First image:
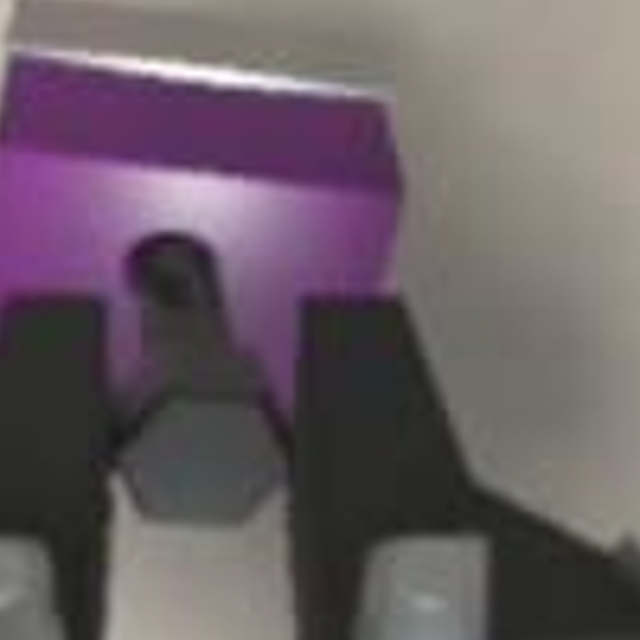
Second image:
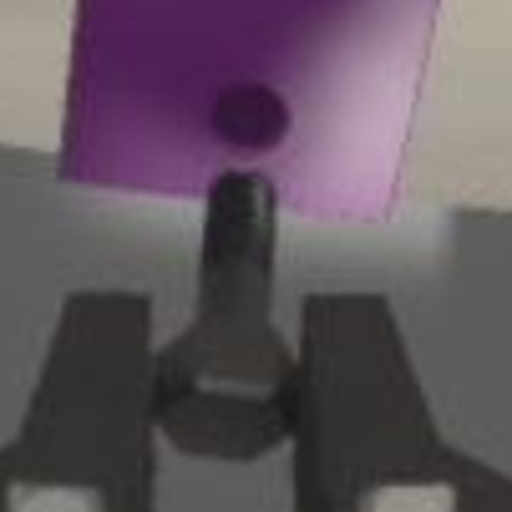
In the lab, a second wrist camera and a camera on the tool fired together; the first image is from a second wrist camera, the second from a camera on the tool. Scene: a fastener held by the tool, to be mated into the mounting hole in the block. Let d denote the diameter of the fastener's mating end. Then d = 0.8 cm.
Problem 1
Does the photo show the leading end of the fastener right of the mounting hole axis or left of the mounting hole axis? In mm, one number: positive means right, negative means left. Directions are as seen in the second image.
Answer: -1

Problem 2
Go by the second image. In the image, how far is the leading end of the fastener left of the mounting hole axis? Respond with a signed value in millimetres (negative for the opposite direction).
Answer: 1

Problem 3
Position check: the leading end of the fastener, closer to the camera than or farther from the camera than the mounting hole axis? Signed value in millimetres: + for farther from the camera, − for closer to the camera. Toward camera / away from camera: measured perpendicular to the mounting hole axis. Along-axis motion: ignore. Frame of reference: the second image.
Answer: 5

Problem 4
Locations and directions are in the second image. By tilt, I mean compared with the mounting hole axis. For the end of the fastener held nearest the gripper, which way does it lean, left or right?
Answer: left

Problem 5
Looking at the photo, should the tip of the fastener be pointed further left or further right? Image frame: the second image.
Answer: It should be pointed further left.

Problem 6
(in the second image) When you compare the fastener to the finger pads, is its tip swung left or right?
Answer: right

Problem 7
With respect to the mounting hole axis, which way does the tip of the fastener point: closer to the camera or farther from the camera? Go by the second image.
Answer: closer
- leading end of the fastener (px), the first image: [177, 279]
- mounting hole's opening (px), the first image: [170, 269]
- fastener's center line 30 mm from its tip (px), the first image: [201, 445]
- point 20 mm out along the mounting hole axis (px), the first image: [168, 399]
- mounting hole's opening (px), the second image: [247, 120]
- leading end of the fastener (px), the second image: [242, 192]
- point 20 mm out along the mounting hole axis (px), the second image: [252, 210]
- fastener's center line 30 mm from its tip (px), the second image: [226, 404]
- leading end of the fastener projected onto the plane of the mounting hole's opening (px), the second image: [241, 157]
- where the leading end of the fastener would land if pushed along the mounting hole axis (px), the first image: [178, 229]

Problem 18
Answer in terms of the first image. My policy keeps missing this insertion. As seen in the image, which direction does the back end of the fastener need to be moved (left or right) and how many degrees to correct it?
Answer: Left, 4 degrees

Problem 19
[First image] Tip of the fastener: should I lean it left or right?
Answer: Right.

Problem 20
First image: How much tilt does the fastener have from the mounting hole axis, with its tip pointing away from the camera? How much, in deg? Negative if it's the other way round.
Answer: 12

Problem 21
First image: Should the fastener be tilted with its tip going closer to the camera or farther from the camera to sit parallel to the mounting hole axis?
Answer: closer
